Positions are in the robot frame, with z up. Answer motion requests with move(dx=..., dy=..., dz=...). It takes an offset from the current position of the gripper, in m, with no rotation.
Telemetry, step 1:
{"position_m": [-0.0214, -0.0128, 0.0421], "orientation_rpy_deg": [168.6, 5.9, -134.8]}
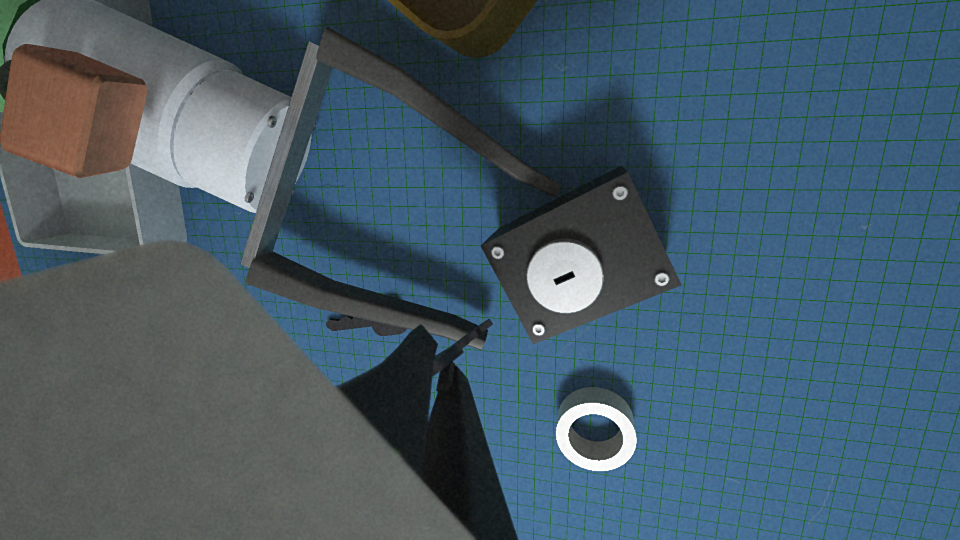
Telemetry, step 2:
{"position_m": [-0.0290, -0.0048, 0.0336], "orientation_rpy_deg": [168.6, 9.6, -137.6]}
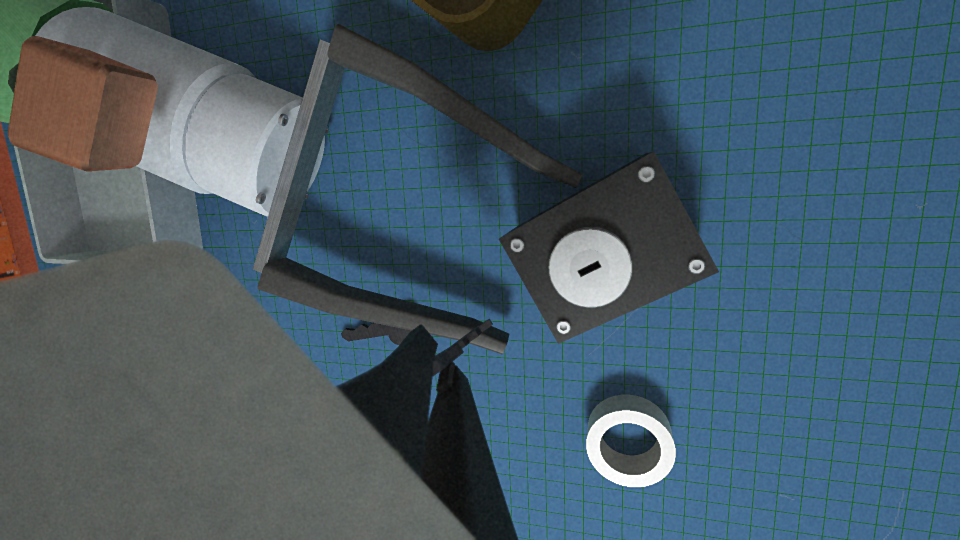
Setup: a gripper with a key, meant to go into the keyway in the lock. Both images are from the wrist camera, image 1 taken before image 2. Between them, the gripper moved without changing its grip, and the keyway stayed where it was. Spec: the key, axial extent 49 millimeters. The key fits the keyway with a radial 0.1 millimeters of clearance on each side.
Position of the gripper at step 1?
[-0.0214, -0.0128, 0.0421]

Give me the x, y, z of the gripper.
[-0.0290, -0.0048, 0.0336]
